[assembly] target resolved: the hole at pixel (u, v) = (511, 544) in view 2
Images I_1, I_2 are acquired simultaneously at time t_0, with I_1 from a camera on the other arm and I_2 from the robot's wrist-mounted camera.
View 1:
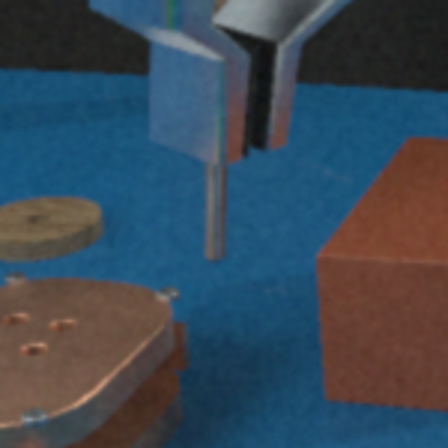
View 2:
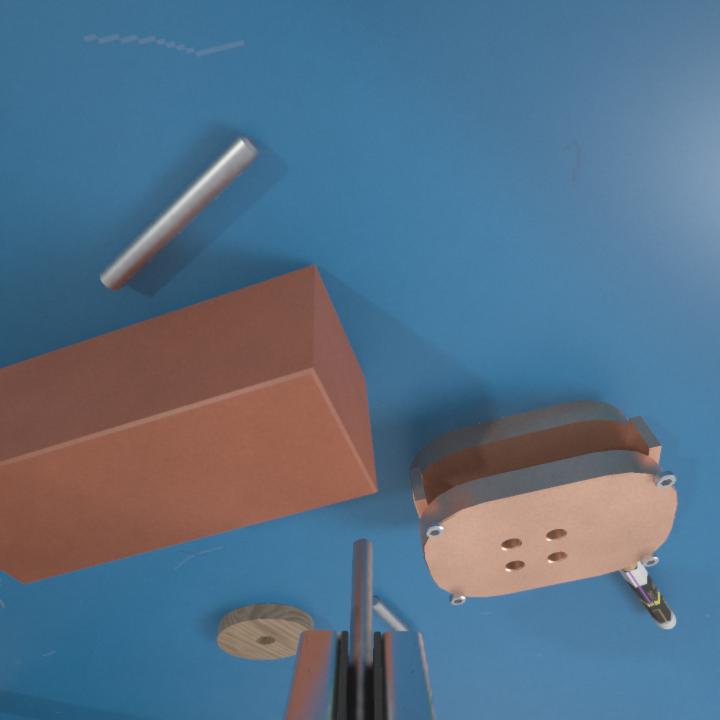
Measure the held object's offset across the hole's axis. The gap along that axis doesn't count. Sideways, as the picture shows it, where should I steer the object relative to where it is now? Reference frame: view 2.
Further right
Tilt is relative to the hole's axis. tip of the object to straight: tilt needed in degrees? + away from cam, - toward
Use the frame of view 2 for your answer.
-4°
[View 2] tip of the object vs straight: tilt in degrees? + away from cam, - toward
+4°
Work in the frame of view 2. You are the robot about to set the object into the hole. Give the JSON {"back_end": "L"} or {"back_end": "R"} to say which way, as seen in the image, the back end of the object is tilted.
{"back_end": "L"}
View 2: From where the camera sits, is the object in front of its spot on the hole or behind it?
in front
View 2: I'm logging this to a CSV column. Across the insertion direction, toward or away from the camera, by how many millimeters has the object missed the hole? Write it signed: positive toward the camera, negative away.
18
